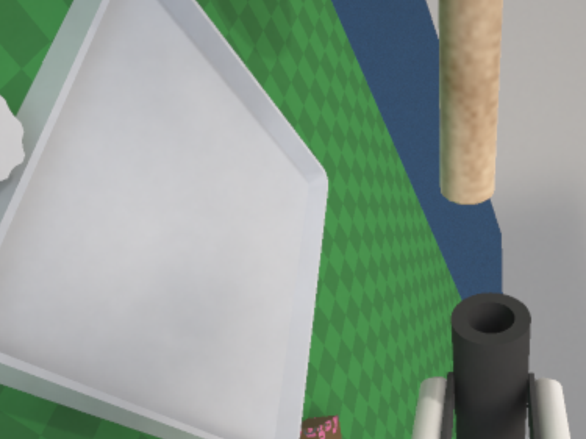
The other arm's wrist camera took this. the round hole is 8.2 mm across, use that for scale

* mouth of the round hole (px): [490, 317]
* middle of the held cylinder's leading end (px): [467, 193]
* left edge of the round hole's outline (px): [467, 317]
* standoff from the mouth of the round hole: 29.1 mm
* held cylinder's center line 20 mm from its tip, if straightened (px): [463, 42]
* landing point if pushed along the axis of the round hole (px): [470, 352]
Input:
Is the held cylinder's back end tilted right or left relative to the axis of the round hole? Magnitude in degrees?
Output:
right, 2.0°
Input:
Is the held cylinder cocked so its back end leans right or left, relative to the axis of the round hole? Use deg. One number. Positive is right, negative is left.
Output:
2.0
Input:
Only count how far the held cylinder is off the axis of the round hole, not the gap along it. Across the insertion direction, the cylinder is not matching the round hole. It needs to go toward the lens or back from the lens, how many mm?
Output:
Back from the lens, 8.6 mm.
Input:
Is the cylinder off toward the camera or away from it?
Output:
toward
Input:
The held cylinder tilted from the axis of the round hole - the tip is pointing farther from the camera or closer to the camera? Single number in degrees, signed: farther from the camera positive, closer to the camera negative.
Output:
1.4
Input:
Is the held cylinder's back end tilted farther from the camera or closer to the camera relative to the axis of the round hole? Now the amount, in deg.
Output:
closer, 1.4°
